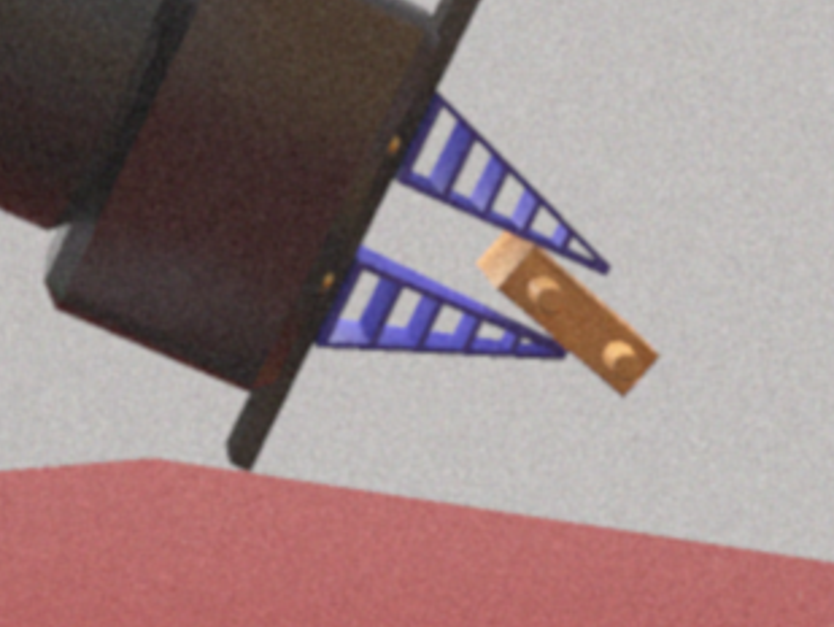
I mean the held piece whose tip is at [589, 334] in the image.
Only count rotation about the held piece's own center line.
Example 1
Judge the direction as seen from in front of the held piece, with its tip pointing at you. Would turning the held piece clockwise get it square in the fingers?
no
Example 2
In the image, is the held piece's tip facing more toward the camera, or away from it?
toward
